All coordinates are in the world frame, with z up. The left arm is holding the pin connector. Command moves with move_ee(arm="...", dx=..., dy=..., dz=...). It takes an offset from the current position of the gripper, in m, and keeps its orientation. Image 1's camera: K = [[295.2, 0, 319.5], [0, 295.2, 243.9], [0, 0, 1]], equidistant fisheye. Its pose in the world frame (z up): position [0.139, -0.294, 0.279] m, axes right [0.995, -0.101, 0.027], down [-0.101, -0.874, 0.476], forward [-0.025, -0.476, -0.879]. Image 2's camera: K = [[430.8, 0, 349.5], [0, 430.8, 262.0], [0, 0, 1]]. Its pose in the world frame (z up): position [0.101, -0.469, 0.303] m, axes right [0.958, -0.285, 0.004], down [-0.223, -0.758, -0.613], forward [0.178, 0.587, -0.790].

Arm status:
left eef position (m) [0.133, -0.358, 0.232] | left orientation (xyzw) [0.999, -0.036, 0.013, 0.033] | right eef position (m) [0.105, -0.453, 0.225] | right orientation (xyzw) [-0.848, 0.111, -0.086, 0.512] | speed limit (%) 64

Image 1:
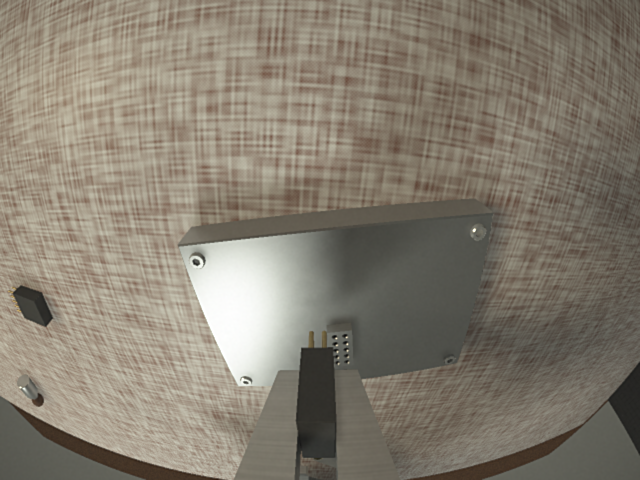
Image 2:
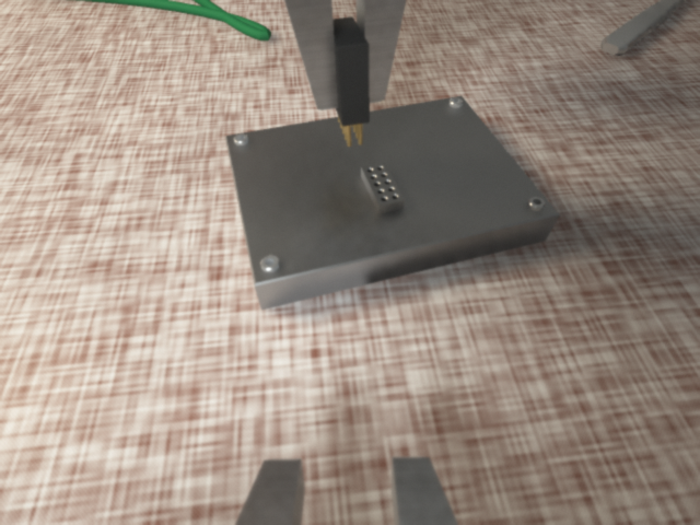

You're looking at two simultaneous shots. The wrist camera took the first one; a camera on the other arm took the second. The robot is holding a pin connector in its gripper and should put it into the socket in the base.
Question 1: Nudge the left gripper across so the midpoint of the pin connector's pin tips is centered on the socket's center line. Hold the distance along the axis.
move_ee(arm="left", dx=0.007, dy=-0.014, dz=0.000)
